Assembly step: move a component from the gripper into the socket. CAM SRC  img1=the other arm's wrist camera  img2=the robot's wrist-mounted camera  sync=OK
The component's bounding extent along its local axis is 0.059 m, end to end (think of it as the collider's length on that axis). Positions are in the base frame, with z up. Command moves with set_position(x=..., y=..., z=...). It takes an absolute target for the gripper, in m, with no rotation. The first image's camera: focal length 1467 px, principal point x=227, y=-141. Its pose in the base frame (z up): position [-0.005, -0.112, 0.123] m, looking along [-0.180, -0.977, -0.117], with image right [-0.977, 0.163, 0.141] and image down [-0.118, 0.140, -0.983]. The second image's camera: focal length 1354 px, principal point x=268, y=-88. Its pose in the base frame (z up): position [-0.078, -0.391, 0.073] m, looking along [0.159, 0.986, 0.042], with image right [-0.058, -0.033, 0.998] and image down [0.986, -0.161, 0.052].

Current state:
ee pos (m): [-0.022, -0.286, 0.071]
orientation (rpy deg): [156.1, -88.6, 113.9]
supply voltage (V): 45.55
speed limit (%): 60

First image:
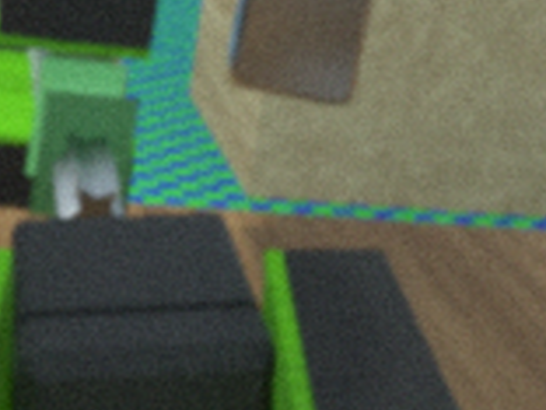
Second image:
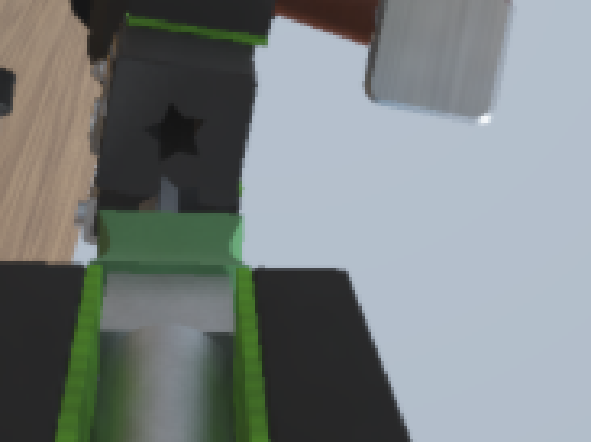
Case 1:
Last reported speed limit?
60%

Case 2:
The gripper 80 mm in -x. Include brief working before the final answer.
Now at [-0.022, -0.286, 0.071]
Move by [-0.080, 0.000, 0.000]
x: -0.022 - 0.080 = -0.102
y: -0.286 + 0.000 = -0.286
z: 0.071 + 0.000 = 0.071
So: set_position(x=-0.102, y=-0.286, z=0.071)

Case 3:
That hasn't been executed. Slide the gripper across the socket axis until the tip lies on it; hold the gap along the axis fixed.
set_position(x=-0.022, y=-0.286, z=0.071)
